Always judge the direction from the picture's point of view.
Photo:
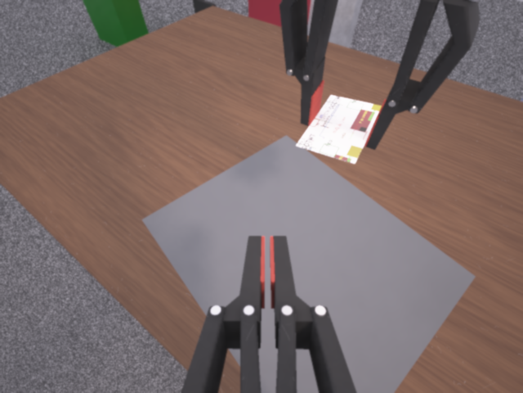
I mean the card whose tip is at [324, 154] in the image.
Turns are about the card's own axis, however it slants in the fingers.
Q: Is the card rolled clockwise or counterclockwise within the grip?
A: Counterclockwise

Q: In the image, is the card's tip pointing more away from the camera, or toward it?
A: Toward
